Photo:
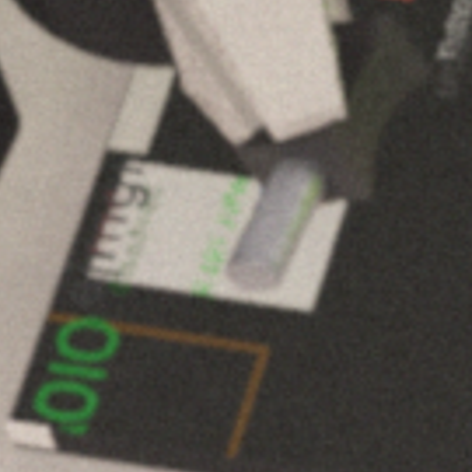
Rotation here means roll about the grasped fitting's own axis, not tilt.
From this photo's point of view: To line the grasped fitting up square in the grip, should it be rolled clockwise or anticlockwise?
clockwise
